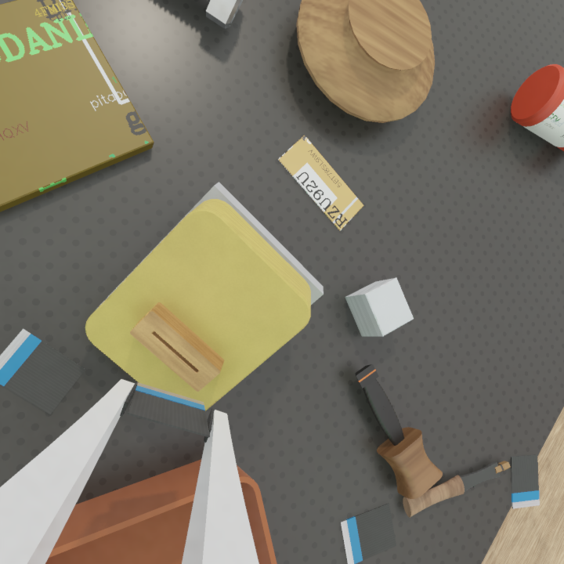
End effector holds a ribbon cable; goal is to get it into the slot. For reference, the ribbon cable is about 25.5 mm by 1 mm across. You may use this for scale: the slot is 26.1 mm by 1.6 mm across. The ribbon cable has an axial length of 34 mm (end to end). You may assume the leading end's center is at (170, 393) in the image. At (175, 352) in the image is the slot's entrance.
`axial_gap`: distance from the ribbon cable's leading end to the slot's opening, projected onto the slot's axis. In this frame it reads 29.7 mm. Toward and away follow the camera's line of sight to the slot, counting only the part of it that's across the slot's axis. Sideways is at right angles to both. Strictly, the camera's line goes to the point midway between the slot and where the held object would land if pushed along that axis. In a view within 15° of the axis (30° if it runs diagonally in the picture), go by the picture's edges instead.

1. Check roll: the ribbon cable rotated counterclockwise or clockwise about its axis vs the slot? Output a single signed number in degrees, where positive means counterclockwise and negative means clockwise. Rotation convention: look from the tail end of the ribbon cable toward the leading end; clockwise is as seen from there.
23.5
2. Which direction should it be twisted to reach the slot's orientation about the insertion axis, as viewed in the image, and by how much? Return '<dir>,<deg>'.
clockwise,23.5
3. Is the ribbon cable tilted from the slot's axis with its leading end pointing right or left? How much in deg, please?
Left, 6.2°
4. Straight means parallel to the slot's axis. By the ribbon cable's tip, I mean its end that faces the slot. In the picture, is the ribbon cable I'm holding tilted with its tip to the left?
Yes
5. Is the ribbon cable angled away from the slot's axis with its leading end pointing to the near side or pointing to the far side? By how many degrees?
Far side, 23.5°
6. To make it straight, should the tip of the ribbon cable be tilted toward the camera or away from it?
The tip should be tilted 23.5° toward the camera.
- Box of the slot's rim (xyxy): [151, 331, 198, 373]
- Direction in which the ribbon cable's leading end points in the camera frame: [-0.22, -0.04, 0.97]
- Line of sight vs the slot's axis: 33.2°
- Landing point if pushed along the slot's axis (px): (190, 354)
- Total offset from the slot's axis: 6.6 mm
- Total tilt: 24.3°
